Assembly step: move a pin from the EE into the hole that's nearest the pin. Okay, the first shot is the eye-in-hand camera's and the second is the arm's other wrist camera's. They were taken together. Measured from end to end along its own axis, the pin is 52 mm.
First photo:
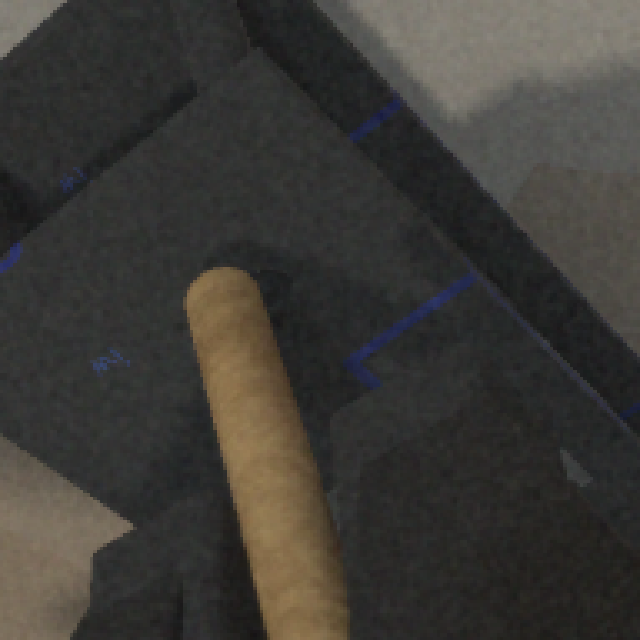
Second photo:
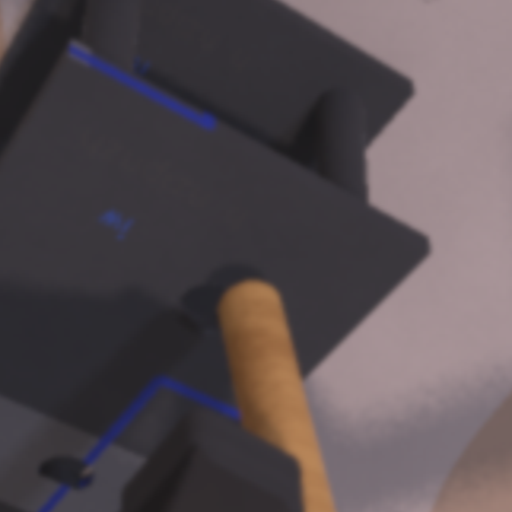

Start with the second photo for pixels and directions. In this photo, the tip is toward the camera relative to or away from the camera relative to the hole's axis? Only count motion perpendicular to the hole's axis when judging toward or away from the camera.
toward
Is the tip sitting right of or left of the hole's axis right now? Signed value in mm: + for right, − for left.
3.9
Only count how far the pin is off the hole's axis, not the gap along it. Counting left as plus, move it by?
3.9 mm
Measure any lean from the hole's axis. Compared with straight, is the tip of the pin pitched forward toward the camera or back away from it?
The tip is pitched back away from the camera.
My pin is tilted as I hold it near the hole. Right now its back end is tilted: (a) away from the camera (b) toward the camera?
b
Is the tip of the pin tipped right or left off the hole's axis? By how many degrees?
9° left
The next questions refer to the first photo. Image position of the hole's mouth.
[262, 301]
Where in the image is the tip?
[222, 300]
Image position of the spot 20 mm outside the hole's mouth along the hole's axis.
[315, 481]
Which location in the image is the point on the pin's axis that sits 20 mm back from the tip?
[267, 455]
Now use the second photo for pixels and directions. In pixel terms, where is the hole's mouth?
[207, 310]
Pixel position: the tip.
[249, 307]
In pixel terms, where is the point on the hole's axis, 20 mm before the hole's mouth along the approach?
[200, 467]
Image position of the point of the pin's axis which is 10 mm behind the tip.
[266, 379]
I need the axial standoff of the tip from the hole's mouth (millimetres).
5.9
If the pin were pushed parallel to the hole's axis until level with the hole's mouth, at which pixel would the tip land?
[250, 263]
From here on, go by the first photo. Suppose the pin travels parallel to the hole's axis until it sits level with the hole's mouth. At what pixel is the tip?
[209, 251]
